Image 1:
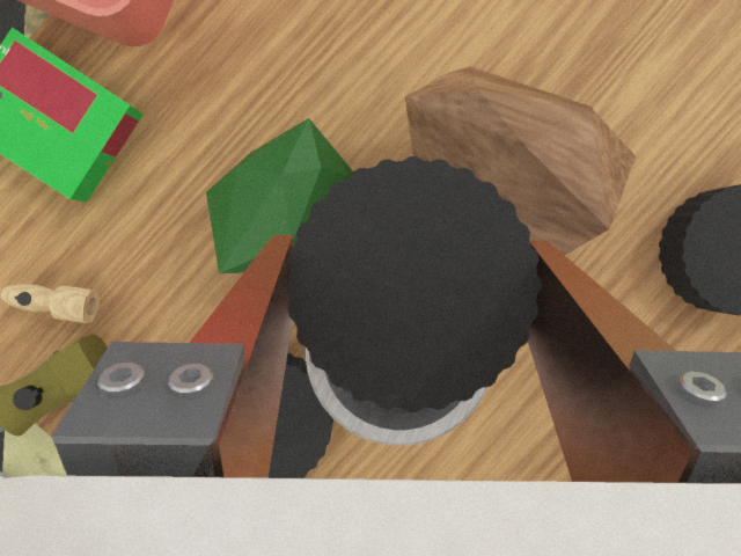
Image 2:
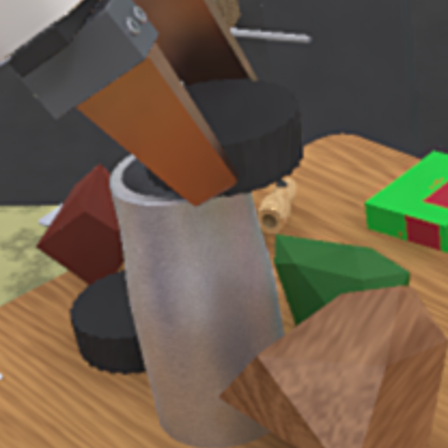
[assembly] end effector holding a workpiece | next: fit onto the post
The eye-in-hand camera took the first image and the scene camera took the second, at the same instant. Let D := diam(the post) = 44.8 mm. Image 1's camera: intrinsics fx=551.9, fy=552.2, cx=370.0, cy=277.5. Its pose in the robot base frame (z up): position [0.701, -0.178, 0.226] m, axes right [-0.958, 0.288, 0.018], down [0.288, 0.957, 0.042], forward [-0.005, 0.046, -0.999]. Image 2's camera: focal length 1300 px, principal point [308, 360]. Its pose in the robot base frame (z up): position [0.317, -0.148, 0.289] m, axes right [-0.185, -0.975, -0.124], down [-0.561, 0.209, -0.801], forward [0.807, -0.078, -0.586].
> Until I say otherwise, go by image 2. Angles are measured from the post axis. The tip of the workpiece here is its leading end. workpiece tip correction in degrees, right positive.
2

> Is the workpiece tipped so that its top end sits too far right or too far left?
right

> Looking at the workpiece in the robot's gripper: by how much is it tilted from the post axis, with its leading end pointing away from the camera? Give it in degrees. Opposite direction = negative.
-1

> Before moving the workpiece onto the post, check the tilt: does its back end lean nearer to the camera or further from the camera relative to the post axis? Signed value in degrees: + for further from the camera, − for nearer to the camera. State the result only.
1

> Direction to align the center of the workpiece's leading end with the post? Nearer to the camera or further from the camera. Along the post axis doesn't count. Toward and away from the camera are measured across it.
further
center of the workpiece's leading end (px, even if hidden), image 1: [407, 283]
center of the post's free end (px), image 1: [400, 352]
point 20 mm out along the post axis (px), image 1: [408, 370]
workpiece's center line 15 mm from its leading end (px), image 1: [412, 284]
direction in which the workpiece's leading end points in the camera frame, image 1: [0.00, -0.01, 1.00]
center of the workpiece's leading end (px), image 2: [225, 160]
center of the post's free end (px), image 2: [177, 168]
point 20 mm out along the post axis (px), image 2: [165, 112]
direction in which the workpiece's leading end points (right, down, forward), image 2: [0.09, 0.81, 0.57]
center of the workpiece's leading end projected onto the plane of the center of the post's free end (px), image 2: [226, 167]
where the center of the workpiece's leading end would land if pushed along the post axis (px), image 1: [406, 282]
